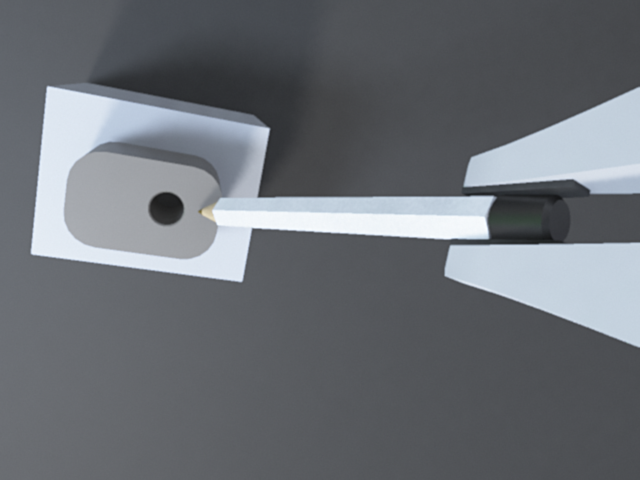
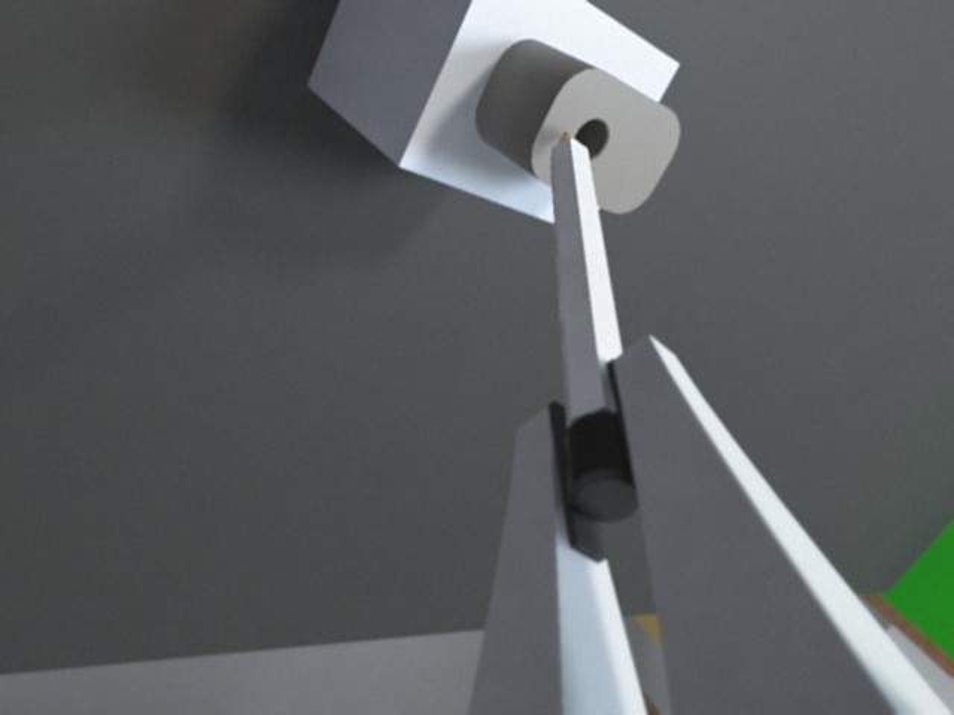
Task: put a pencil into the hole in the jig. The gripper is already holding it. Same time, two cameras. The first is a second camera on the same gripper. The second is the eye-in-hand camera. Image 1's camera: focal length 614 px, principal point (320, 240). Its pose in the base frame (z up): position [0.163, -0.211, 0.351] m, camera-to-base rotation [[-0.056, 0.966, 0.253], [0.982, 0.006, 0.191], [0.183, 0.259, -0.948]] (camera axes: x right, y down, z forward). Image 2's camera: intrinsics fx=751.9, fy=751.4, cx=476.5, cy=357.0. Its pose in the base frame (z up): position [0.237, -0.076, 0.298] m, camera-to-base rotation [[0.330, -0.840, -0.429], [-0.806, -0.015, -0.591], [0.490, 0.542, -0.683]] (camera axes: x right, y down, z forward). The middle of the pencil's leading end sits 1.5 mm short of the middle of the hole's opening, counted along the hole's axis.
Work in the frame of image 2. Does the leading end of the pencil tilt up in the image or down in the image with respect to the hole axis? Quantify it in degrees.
Up, 16 deg
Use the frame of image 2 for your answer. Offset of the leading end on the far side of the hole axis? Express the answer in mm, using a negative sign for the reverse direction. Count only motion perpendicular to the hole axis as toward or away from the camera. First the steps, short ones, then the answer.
Image 2: leading end at (565, 133), hole at (591, 140)
Image 1: leading end at (199, 211), hole at (166, 208)
Let g be the gap along the axis, d the offset away from image 2's camera, and s the offset downward in image 2
s ≈ 1.6 mm
In image 2 it looks -6.8 mm out along the axis: 0.69 g + 0.73 d = -6.8
In image 1 it looks 10.7 mm across the axis (right is positive): -1.0 d - 0.05 s = 10.7
Solving: g = 1.5 mm, d = -10.8 mm
=> -10.8
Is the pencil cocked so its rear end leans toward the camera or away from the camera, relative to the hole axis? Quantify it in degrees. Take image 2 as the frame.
Toward, 29 deg
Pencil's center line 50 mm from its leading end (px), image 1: (290, 214)
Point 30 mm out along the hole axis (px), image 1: (161, 230)
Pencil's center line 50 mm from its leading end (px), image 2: (575, 219)
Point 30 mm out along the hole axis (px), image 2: (663, 182)
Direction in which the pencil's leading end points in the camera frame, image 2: [0.05, -0.60, 0.80]
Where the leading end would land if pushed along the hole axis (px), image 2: (562, 131)
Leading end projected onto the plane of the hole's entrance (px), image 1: (199, 210)
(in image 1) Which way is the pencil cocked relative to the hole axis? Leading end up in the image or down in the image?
Down
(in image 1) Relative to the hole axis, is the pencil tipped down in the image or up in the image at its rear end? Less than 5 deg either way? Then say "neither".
Up
